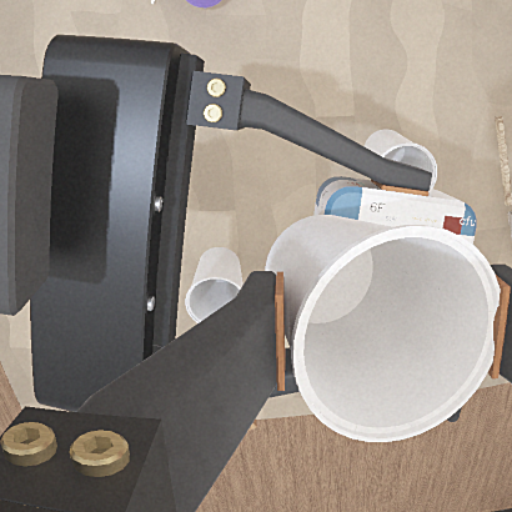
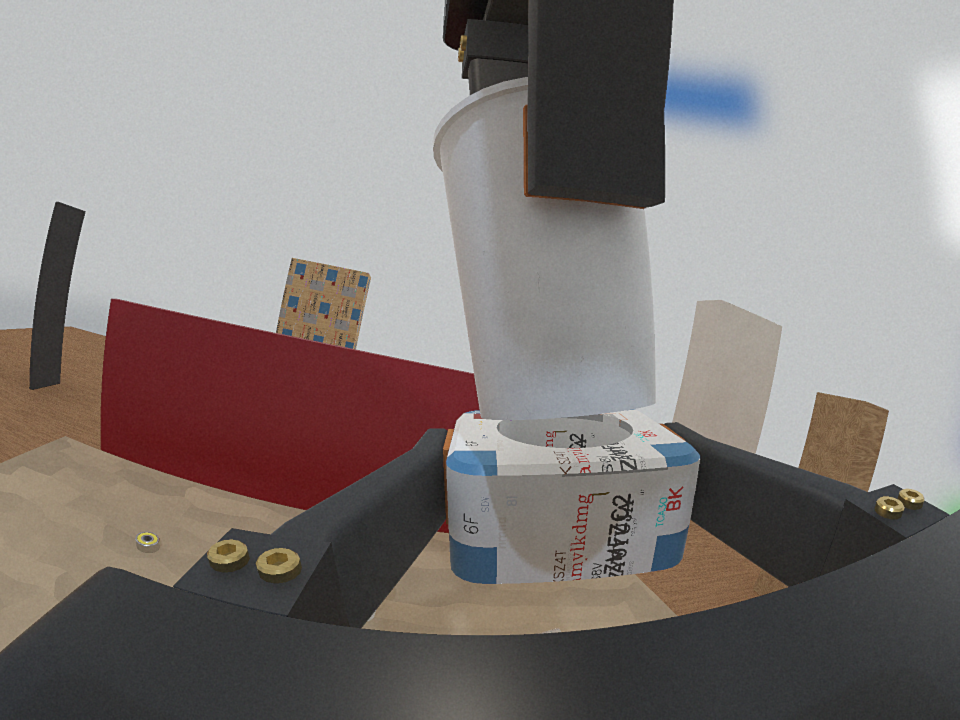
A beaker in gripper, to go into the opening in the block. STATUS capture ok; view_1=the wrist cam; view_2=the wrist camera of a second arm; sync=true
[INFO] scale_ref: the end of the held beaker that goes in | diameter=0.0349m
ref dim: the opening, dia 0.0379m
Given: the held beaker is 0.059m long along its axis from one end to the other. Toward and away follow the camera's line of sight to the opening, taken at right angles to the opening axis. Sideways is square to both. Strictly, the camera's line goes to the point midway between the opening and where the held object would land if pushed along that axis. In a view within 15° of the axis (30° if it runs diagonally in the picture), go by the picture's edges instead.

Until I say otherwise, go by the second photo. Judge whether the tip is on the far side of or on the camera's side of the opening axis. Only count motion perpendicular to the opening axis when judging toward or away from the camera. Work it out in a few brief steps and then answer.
The second photo: tip at (568, 409), opening at (565, 426)
The first photo: tip at (321, 271), opening at (403, 285)
Let g be the gap along the axis, d the offset away from the second photo's camera, and s the offset to the right in the second photo
s ≈ 0.7 mm
In the second photo it looks 3.4 mm out along the axis: 0.96 g + 0.27 d = 3.4
In the first photo it looks -18.7 mm out along the axis: 0.41 g + 0.78 d + 0.48 s = -18.7
Solving: g = 12.2 mm, d = -30.8 mm
Final answer: camera's side
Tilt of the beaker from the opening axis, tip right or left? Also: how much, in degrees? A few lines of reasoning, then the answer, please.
Tip at (568, 409)
30 mm back along its center line: (553, 262)
If it were straight, that would be at (569, 256)
The difference has a component of 16.0 px left
At about 4.98 px/mm, that's 16.0 / 4.98 = 3.2 mm
Its tail end leans asin(3.2 / 30) = 6° that way, so its tip points right
Final answer: 6° right
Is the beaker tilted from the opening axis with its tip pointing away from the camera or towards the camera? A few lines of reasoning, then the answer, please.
If it were straight, the beaker would be seen about 77° from end-on
It's seen about 86° from end-on
Its tail end leans 86 - 77 = 9° away from the camera, so its tip points towards the camera
Final answer: towards
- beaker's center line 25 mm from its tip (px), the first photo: (349, 294)
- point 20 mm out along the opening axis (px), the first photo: (419, 306)
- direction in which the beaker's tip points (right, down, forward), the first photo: [-0.23, -0.11, 0.97]
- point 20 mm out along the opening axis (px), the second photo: (566, 354)
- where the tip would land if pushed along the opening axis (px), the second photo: (566, 466)
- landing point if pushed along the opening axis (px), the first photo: (317, 260)
